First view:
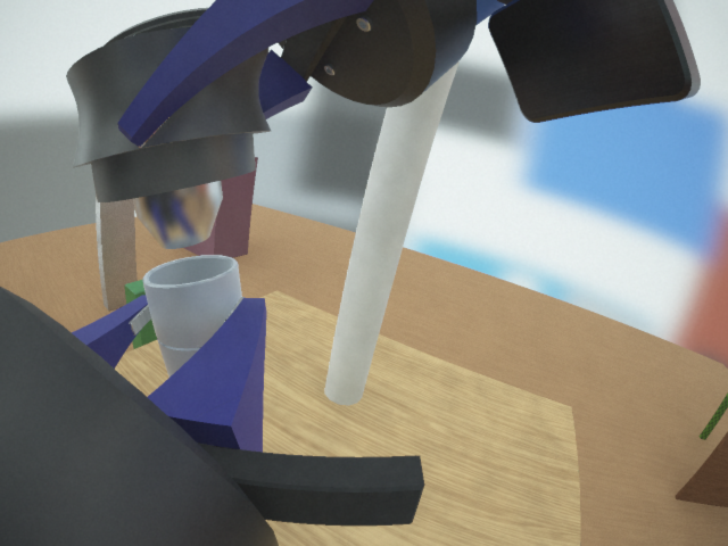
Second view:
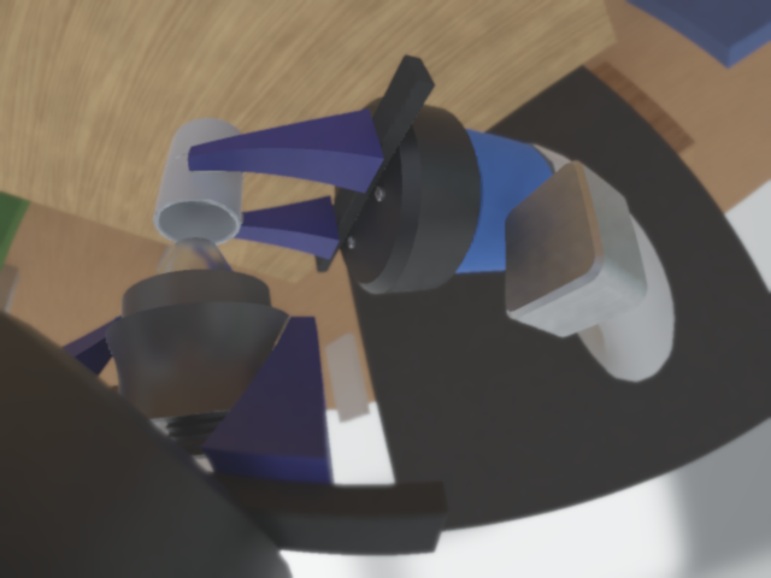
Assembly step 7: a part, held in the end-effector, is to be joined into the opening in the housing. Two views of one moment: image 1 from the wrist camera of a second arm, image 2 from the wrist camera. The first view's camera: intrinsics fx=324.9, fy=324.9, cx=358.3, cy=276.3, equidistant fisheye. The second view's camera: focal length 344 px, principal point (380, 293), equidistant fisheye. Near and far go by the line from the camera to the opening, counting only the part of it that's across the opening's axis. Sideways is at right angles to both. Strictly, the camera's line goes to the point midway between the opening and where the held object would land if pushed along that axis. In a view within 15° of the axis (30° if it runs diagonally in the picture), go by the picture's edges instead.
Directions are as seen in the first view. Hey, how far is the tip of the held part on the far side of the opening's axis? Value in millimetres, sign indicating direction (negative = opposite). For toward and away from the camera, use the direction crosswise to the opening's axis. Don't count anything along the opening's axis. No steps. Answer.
0.0

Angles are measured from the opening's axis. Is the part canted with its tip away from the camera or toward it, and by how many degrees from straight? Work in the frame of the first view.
Tip away from the camera, 5°

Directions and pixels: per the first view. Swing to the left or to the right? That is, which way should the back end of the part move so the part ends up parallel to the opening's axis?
Right

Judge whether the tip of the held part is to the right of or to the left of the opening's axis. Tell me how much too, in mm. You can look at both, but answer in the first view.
0.0 mm

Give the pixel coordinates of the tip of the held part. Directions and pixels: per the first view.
(185, 239)

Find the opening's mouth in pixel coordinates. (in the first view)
(189, 268)

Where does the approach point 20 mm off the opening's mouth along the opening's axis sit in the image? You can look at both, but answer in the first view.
(181, 203)

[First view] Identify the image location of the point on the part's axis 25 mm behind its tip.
(172, 156)

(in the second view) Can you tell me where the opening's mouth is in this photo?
(196, 225)

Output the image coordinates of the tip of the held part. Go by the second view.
(194, 249)

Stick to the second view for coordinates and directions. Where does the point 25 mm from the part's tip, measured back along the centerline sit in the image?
(197, 323)

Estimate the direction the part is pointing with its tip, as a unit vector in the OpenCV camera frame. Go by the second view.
[-0.23, -0.93, 0.27]

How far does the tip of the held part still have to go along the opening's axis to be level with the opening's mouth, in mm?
9.1 mm

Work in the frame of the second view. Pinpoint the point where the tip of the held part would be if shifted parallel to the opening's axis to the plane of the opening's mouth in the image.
(196, 225)

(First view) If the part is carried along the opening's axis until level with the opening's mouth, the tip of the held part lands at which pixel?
(189, 268)
